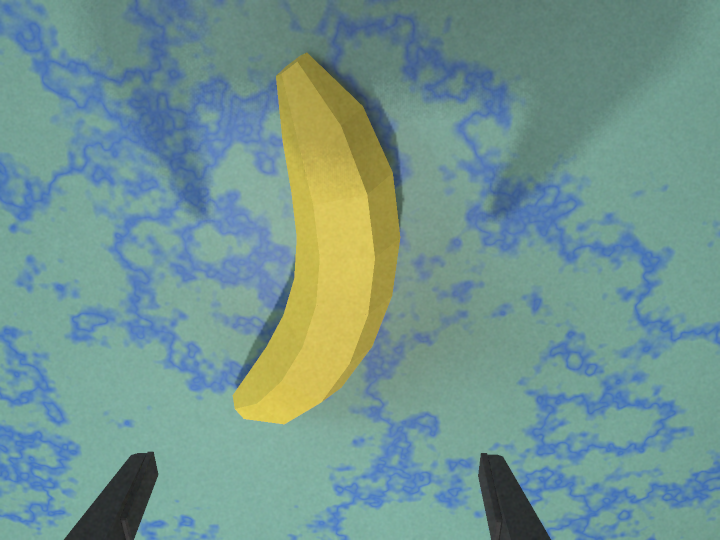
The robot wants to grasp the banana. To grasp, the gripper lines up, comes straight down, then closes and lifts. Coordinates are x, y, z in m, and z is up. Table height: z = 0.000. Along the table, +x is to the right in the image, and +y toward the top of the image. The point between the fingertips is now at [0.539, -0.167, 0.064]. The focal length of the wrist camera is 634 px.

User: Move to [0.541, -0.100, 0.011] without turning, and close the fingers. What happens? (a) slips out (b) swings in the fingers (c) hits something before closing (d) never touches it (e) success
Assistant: a

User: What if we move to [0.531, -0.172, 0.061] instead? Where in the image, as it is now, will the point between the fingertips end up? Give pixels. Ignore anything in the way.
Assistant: [279, 472]

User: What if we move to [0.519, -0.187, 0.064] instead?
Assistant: [231, 527]

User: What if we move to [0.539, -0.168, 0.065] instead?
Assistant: [317, 474]

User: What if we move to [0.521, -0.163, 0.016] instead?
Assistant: [264, 324]

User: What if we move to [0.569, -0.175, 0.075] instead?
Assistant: [460, 537]

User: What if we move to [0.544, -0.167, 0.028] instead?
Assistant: [345, 362]

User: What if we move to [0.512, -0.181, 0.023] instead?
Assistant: [233, 391]
